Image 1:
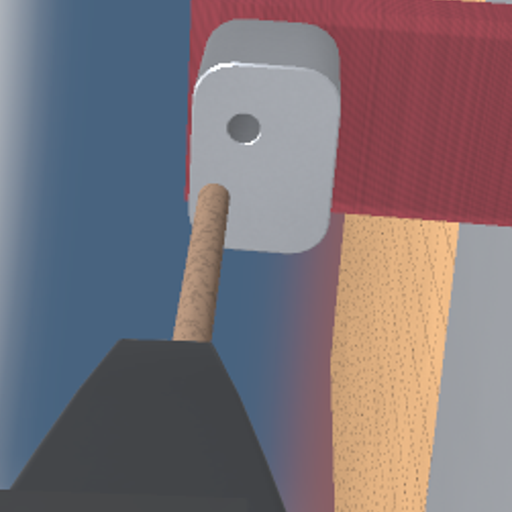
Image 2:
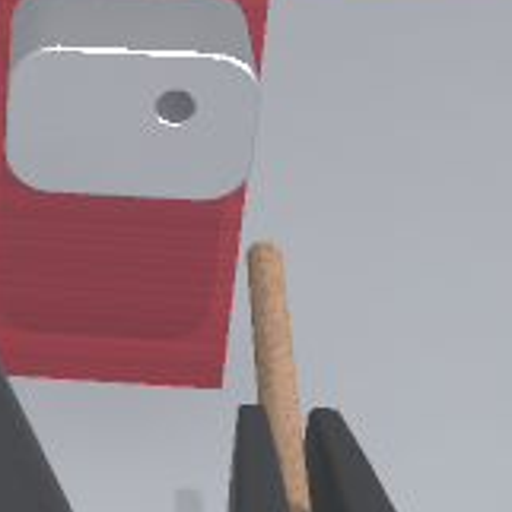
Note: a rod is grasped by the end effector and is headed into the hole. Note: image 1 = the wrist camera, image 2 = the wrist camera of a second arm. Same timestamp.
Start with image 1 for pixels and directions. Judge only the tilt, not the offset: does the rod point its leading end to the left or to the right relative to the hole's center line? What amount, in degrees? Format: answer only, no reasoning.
1° left

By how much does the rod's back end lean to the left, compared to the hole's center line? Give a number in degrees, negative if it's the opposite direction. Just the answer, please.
-1

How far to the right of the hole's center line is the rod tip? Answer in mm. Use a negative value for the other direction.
-2.6

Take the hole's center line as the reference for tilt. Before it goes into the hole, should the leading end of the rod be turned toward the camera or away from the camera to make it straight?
away

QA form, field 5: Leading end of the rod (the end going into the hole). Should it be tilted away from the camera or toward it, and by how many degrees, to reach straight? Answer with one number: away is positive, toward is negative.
3°

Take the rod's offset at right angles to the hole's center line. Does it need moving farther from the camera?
Yes.

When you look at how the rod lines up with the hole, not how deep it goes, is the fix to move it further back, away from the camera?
Yes
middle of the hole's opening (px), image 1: (243, 129)
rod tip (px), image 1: (214, 196)
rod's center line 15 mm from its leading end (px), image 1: (204, 262)
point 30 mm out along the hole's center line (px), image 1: (229, 219)
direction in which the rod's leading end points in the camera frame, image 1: [0.08, -0.48, 0.87]
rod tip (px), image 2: (264, 255)
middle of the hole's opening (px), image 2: (175, 107)
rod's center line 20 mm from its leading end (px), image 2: (274, 359)
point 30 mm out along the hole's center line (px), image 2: (189, 225)
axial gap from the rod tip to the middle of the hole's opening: 38.5 mm
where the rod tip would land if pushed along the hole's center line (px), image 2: (235, 99)
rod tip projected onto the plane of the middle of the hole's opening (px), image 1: (235, 82)
